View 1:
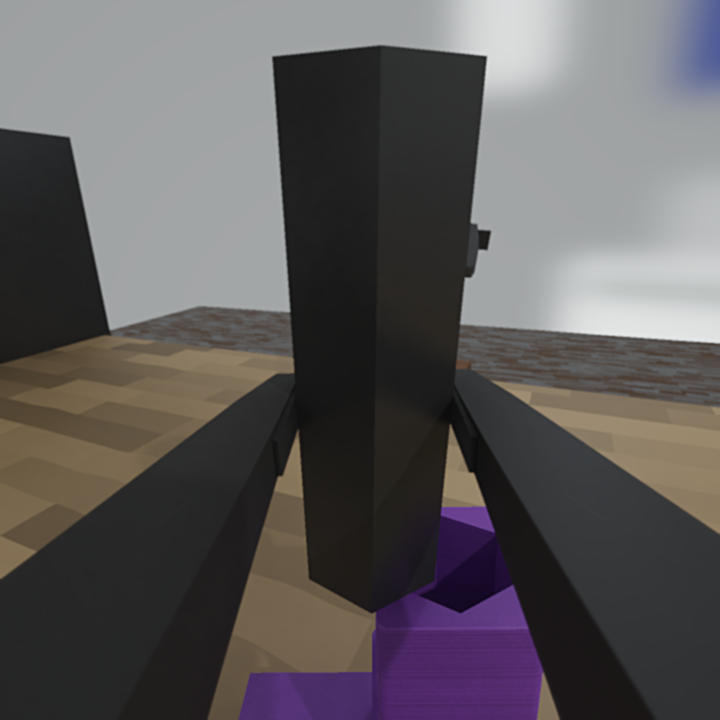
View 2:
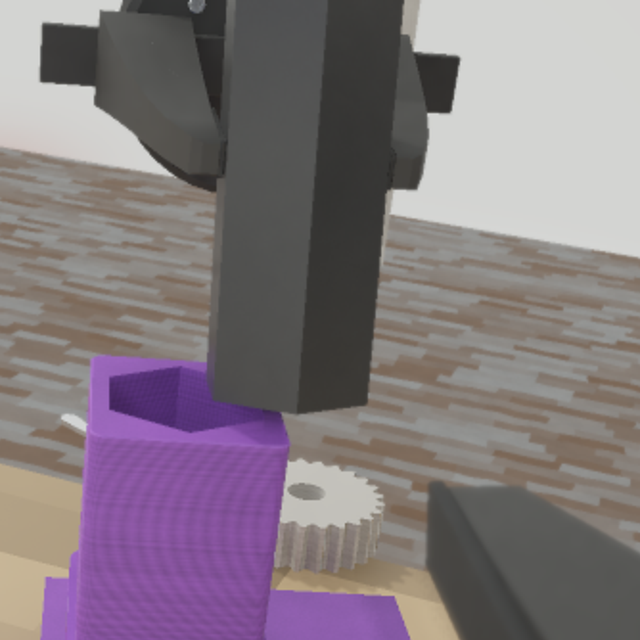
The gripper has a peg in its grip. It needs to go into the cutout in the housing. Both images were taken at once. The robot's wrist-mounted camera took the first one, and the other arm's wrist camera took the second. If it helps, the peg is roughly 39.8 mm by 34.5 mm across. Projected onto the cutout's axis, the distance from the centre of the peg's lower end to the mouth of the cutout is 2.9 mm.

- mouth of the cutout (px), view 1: x=447, y=557
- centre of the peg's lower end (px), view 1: x=371, y=550
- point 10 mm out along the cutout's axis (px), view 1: x=448, y=528
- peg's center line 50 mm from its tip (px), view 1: x=373, y=405
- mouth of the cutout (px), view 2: x=185, y=397
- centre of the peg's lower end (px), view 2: x=284, y=391
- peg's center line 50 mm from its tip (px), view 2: x=300, y=169
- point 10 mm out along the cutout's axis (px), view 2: x=189, y=356
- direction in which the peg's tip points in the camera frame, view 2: [-0.04, 0.96, 0.29]
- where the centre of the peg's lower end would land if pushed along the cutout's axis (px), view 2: x=282, y=403
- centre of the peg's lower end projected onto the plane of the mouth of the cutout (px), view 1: x=371, y=558

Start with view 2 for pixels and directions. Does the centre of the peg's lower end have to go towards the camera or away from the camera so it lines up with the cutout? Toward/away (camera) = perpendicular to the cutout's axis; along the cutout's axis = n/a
towards

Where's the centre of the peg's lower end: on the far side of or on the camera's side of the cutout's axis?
far side

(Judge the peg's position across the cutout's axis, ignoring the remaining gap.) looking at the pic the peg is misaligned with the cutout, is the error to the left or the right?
to the right

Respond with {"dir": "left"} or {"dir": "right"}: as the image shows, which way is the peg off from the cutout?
{"dir": "right"}

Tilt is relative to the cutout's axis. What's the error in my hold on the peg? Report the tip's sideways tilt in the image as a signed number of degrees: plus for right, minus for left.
3°

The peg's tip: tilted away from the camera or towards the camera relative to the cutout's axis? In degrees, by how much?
towards, 8 degrees

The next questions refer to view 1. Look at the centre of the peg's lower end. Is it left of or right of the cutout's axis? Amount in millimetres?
left, 22 mm

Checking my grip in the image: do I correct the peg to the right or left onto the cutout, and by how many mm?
Right, 22 mm
